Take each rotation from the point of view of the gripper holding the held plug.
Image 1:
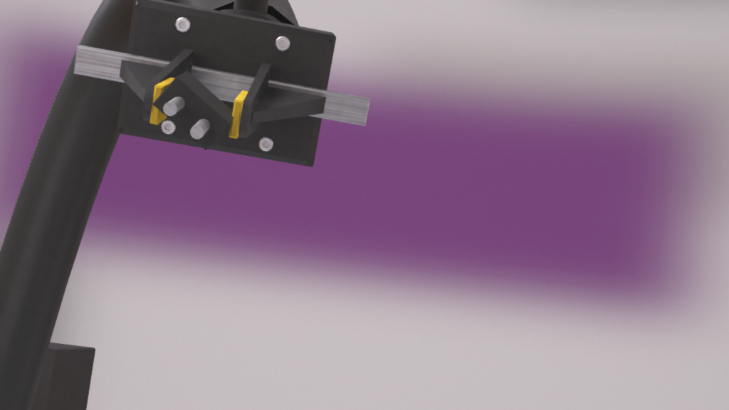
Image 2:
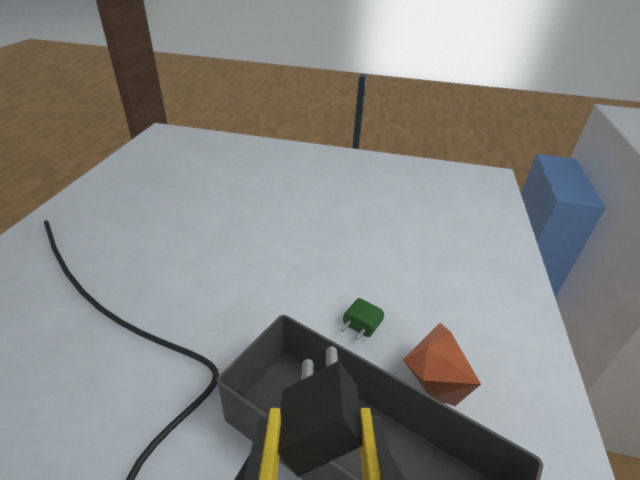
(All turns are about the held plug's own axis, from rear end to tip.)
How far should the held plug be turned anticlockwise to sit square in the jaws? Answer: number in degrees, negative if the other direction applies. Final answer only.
-32

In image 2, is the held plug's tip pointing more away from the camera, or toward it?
away

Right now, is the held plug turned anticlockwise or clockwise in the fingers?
anticlockwise
